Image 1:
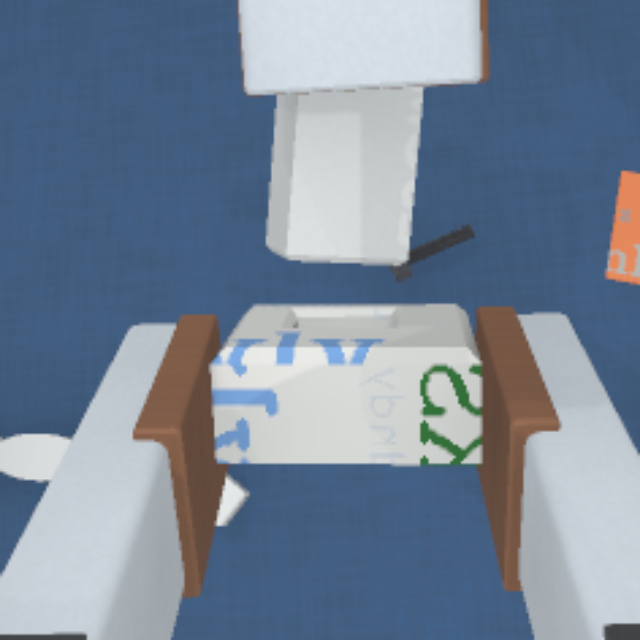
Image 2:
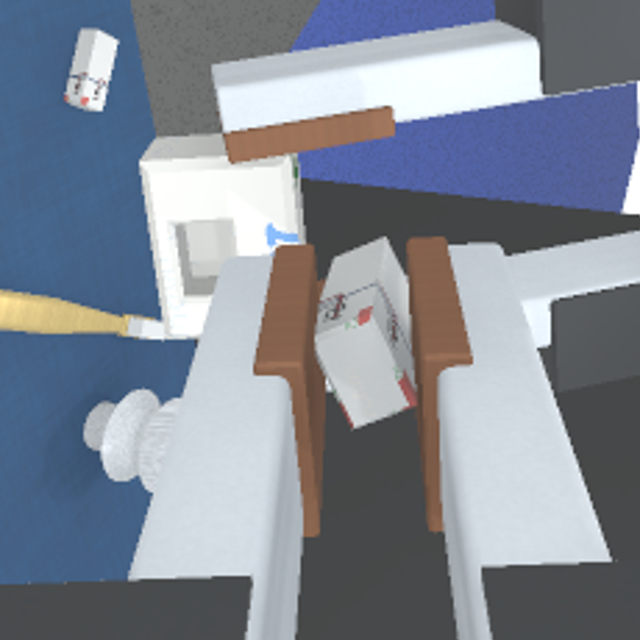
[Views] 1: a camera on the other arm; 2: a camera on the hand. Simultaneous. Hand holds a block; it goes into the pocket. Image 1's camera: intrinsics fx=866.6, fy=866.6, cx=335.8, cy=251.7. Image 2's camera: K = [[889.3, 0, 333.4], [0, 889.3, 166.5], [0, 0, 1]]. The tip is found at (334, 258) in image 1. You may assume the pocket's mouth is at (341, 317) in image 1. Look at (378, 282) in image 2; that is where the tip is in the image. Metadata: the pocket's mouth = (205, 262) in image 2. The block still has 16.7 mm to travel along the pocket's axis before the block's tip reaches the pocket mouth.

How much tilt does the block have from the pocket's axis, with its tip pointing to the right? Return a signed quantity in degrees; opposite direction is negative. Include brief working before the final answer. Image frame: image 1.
Tip at (334, 258)
10 mm back along its center line: (341, 177)
If it were straight, that would be at (332, 177)
The difference has a component of 8.7 px to the right
At about 8.17 px/mm, that's 8.7 / 8.17 = 1.1 mm
Its back end leans asin(1.1 / 10) = 6° that way, so its tip points to the left
Final answer: -6

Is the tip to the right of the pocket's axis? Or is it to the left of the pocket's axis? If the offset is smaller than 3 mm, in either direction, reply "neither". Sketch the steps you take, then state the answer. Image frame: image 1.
Tip at (334, 258), pocket at (341, 317)
Gap along the axis ≈ 16.7 mm
Pushed straight in, it lands at (338, 386)
Its miss has a component of 4.7 px to the left
Scale that way ≈ 6.8 px/mm
Offset = 4.7 / 6.8 = 0.7 mm
Final answer: neither

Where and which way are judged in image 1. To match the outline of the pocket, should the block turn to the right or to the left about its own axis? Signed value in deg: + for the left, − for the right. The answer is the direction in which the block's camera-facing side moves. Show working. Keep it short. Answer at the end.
Across its tip, its midline runs from (281, 255) to (386, 260)
Matched to the pocket, that would run from (280, 253) to (389, 263)
So it's rolled about 22° to the right
Final answer: +22

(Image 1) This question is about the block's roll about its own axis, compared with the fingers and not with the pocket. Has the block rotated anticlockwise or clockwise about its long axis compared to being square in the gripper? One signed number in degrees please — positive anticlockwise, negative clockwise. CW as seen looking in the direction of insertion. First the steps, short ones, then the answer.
Across its tip, its midline runs from (281, 255) to (386, 260)
Square in the fingers, that would run from (280, 253) to (389, 263)
So it's rolled about 22° anticlockwise
Final answer: +22

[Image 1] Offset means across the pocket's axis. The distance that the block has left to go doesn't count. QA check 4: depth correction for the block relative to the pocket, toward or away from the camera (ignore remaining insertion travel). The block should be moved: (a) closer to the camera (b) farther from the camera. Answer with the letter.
b
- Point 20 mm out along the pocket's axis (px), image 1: (338, 198)
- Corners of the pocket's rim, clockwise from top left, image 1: (297, 309), (389, 309), (388, 326), (289, 326)
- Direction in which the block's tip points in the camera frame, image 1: [-0.08, 0.99, 0.10]
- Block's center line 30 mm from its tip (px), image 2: (364, 356)
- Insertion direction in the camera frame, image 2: [0.02, -0.33, 0.94]
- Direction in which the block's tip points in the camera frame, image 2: [0.11, -0.24, 0.96]
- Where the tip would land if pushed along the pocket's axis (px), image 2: (376, 244)

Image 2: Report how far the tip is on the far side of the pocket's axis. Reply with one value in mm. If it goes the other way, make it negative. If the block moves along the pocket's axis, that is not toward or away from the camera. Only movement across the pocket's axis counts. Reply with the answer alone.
-9.8

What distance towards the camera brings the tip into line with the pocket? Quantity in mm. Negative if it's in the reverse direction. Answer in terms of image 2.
-9.8
